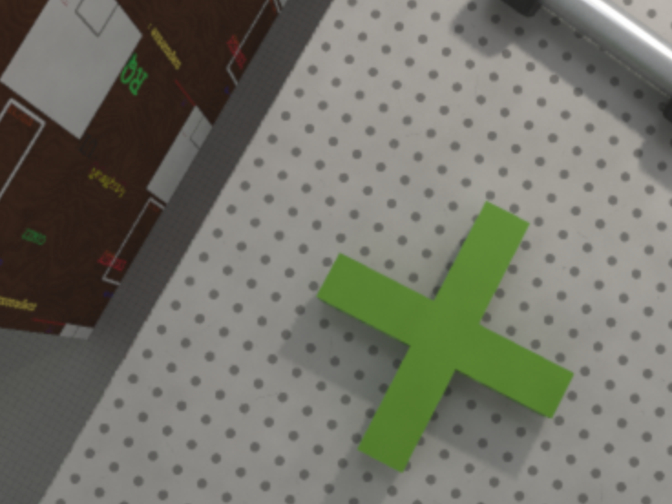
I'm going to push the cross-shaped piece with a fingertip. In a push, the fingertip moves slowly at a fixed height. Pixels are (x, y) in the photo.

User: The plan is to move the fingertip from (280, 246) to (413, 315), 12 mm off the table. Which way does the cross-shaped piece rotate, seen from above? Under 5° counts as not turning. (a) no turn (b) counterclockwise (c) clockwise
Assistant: a
